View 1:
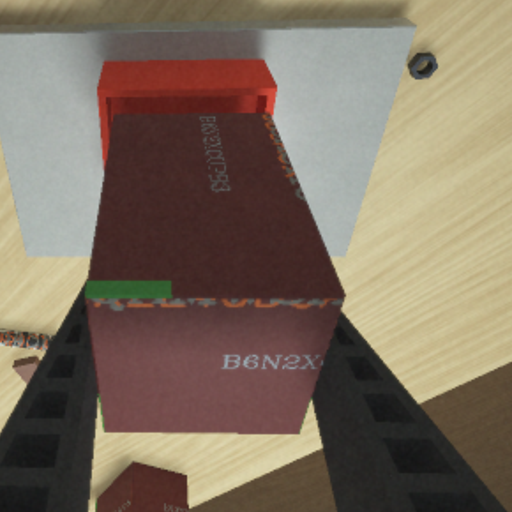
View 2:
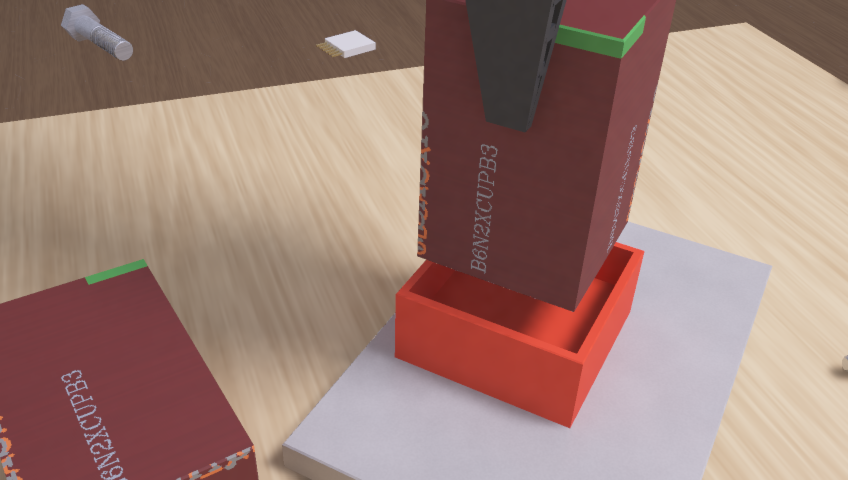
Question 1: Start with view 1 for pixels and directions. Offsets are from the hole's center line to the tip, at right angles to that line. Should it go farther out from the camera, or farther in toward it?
Farther out from the camera, 1.5 mm.
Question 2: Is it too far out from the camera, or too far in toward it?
Too far in toward the camera, 1.5 mm.
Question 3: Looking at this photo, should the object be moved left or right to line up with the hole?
It should be moved left.
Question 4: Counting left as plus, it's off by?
-1.4 mm
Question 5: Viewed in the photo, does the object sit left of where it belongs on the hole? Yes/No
No
